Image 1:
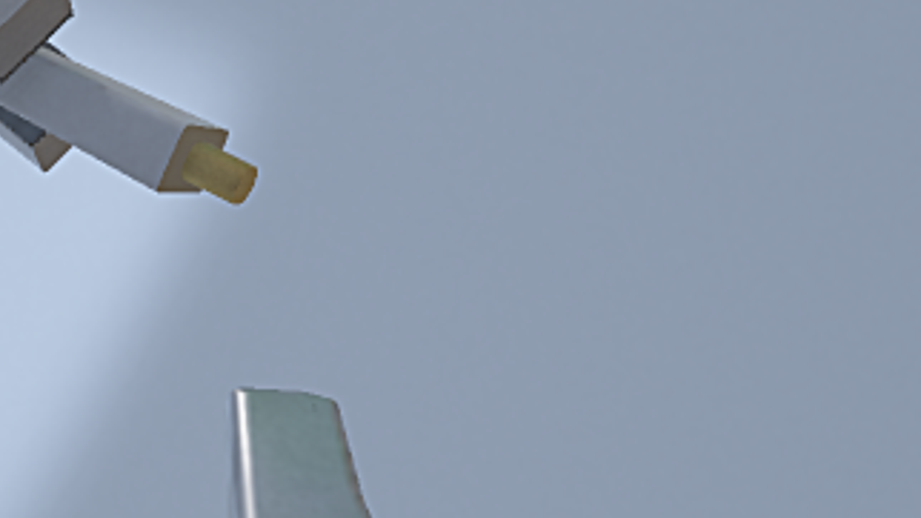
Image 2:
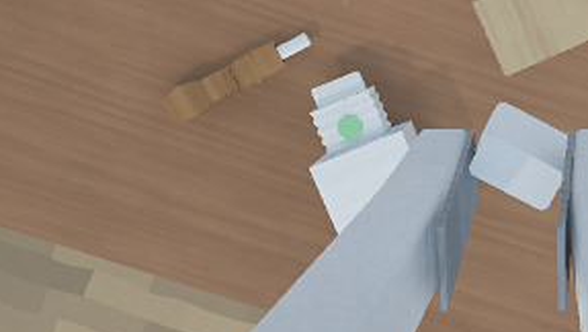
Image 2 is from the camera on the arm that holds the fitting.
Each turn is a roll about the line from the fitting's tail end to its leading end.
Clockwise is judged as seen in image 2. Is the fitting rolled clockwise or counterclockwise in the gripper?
Clockwise

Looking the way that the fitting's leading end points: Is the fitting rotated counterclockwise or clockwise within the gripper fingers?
Clockwise

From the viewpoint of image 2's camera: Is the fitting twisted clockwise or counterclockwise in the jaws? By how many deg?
28 degrees clockwise
